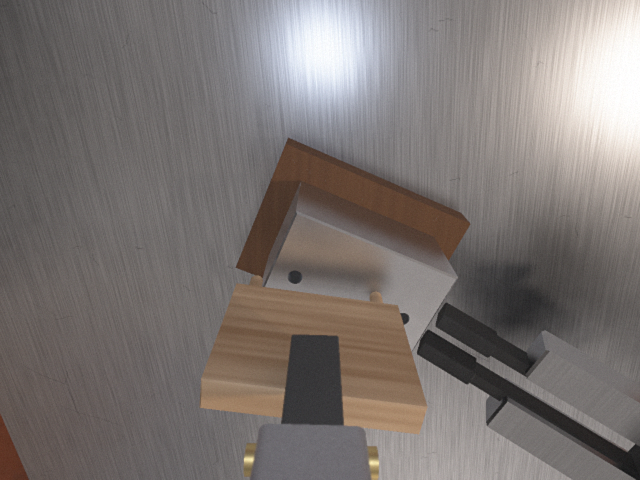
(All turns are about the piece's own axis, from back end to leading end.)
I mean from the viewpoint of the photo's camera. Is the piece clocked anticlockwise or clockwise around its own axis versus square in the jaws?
clockwise

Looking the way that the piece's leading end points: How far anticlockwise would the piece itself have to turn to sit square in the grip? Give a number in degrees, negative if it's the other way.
7

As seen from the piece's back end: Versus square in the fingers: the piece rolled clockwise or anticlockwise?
clockwise

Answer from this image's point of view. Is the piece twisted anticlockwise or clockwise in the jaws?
clockwise
